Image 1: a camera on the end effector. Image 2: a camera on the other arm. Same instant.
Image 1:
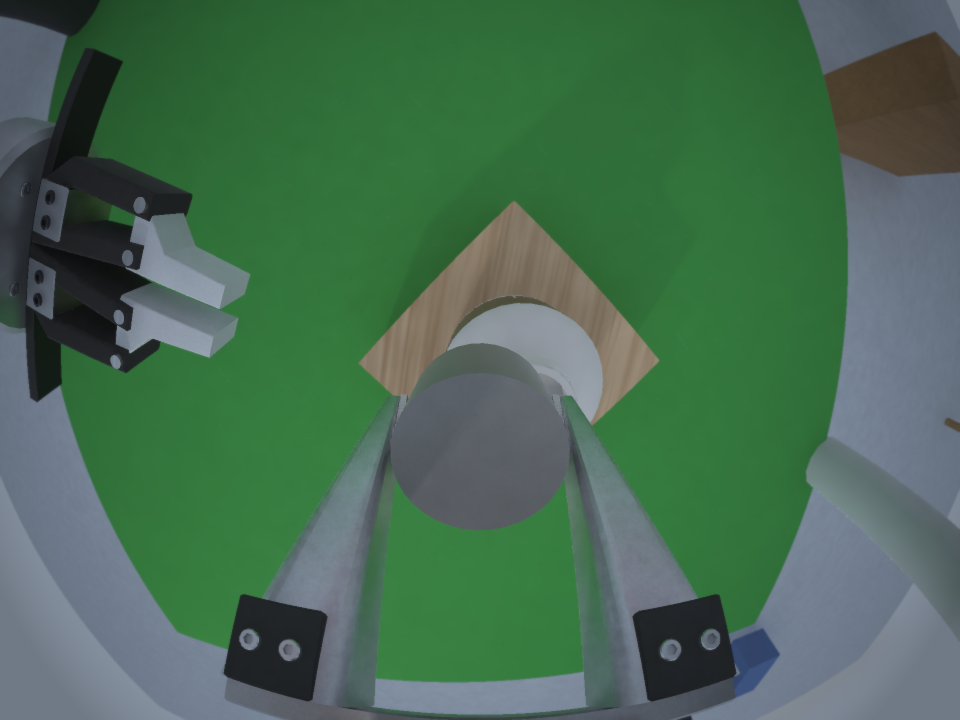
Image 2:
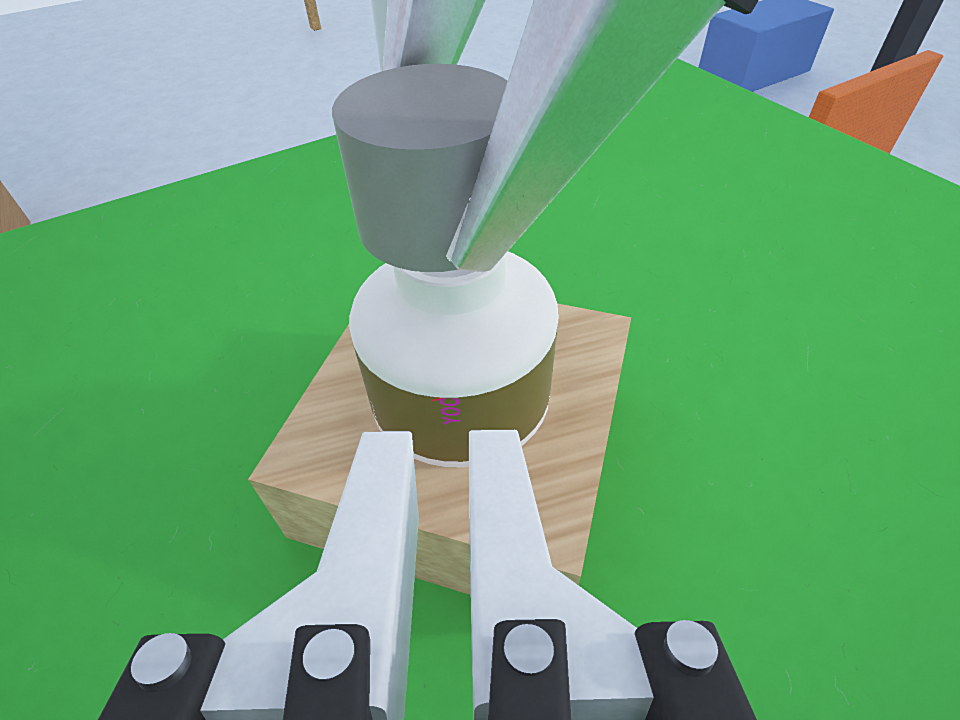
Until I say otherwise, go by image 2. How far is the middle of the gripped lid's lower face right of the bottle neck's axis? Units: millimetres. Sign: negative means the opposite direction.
-2
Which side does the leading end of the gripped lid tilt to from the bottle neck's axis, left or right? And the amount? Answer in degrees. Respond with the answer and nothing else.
0.0°
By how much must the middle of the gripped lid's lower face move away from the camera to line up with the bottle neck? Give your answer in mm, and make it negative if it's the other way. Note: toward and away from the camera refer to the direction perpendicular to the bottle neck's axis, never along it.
21
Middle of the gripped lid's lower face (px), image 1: [480, 410]
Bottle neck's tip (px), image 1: [529, 411]
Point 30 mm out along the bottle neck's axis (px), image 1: [542, 448]
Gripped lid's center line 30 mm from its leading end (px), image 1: [480, 458]
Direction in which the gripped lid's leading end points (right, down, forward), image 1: [0.00, -0.24, 0.97]
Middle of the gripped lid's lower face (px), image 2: [438, 221]
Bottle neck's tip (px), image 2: [448, 246]
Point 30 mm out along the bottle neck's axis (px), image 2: [441, 157]
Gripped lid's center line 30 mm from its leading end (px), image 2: [427, 105]
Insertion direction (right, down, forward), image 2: [0.03, 0.66, 0.75]
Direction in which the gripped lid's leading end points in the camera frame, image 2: [0.03, 0.66, 0.75]
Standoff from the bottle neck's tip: 24 mm
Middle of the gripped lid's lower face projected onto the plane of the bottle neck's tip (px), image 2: [444, 291]
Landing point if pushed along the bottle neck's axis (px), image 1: [480, 385]
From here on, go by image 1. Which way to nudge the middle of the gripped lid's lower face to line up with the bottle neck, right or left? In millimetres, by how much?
Right, 16 mm
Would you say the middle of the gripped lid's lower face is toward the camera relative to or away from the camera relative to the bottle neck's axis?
Toward
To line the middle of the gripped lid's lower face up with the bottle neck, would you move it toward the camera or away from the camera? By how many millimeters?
Away, 13 mm
